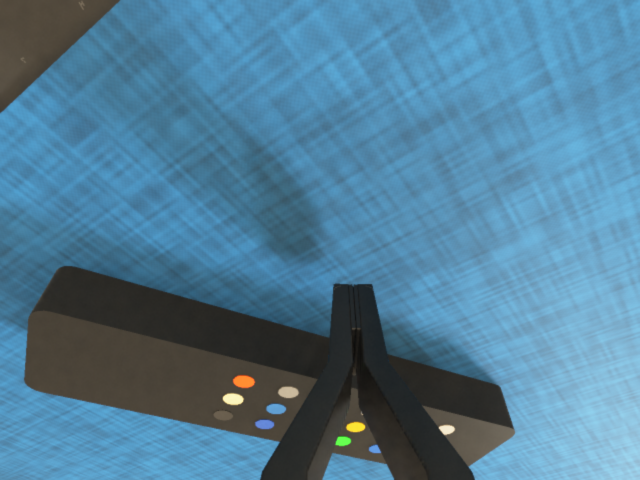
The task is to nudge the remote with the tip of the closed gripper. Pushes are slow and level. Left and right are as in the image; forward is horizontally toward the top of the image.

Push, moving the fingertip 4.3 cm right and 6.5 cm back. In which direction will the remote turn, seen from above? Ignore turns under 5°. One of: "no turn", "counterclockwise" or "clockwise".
clockwise

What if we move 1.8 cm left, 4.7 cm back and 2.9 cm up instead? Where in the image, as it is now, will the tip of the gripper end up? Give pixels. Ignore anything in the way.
[294, 471]

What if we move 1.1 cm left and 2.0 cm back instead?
[314, 348]
